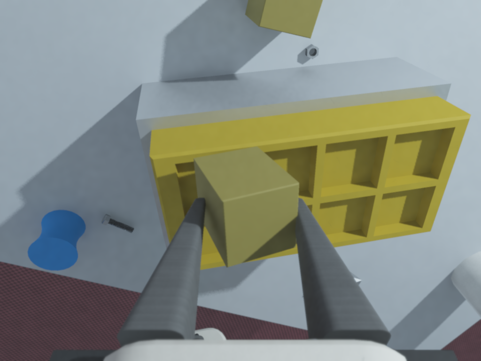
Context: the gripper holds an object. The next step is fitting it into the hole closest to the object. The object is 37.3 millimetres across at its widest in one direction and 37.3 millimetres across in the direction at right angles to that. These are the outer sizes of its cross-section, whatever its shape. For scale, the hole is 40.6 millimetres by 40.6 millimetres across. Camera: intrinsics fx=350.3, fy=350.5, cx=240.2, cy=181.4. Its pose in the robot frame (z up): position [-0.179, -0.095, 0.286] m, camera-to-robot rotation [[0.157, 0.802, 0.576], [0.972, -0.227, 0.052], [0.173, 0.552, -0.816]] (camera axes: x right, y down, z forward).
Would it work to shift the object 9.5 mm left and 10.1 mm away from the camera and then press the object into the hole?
Not yet. Tilt the object's rear end 12° left and 4° away from the camera, pivoting on its leading end. Turn it 2° counterclockwise, as seen from its rear end. Then make that move, and slide it straight in.

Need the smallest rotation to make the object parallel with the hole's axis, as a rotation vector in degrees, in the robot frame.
[12, 4, 0]

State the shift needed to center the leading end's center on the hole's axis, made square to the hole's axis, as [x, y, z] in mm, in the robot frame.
[10.0, -9.6, 0.0]

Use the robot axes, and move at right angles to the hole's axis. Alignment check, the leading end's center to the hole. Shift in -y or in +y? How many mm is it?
9.6 mm -y

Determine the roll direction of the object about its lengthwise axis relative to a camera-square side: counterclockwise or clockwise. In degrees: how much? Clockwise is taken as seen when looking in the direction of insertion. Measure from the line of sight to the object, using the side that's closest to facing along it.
30° clockwise

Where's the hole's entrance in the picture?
(212, 187)

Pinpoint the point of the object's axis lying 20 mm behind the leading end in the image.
(240, 197)

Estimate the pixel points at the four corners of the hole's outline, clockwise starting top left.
(174, 163), (243, 154), (246, 208), (184, 217)

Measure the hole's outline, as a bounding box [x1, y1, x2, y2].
[174, 154, 246, 217]

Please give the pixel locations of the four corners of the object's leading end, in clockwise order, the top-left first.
(194, 158), (255, 147), (256, 201), (200, 214)

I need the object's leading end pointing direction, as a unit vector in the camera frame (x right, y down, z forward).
[-0.36, -0.43, 0.83]

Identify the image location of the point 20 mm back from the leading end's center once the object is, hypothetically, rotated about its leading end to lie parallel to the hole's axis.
(233, 201)

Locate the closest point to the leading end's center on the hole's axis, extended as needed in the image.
(214, 198)

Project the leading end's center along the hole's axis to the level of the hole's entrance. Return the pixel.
(224, 170)
